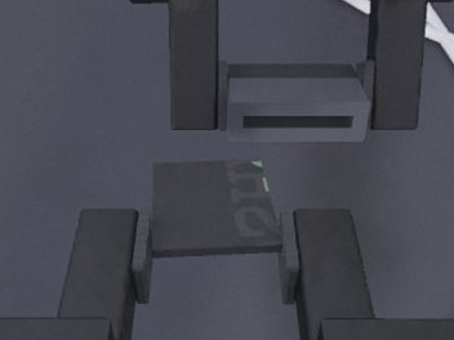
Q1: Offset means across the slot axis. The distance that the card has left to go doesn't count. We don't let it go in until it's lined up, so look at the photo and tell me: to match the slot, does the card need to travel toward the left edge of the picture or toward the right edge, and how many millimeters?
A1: Toward the right edge, 21.3 mm
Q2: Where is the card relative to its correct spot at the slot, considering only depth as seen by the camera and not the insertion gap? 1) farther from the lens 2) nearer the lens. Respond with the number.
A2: 1
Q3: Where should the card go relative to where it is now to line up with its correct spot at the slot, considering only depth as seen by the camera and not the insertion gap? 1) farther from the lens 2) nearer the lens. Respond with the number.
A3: 2
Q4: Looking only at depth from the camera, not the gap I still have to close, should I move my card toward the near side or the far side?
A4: Toward the near side.
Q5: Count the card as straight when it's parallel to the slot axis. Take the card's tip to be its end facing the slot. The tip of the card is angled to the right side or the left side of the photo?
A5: It is angled to the left side.
